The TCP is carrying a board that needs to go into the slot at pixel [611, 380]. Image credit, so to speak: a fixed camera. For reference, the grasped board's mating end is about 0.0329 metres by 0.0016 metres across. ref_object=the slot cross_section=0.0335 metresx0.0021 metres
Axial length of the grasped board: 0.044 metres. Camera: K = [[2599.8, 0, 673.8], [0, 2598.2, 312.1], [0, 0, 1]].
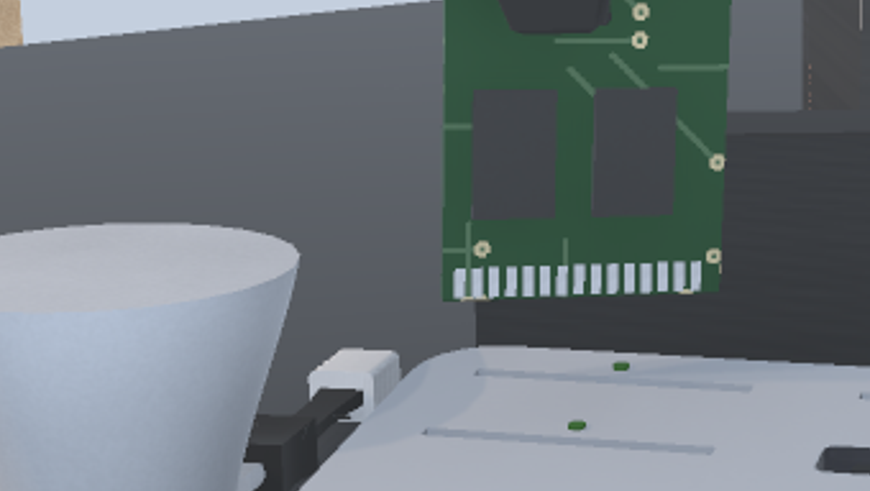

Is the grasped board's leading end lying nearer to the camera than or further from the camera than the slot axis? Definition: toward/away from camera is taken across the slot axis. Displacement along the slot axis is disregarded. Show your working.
Leading end at (581,295), slot at (611,380)
Gap along the axis ≈ 8.3 mm
Pushed straight in, it lands at (585,361)
Its miss has a component of 20.4 px further from the camera
Scale that way ≈ 3.2 px/mm
Offset = 20.4 / 3.2 = 6.4 mm
Answer: further
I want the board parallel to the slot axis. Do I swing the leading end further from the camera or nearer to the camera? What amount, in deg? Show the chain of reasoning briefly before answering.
If it were straight, the board would be seen about 70° from end-on
It's seen about 73° from end-on
Its tail end leans 73 - 70 = 3° further from the camera, so its leading end points nearer to the camera
Answer: further, 3°
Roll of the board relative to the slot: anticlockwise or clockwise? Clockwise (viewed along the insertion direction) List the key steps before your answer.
Across its leading end, its midline runs from (441,300) to (717,291)
Matched to the slot, that would run from (448,280) to (717,310)
So it's rolled about 28° anticlockwise
Answer: anticlockwise
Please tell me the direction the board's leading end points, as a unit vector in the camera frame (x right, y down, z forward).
[-0.03, 0.96, 0.29]
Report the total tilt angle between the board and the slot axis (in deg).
6°
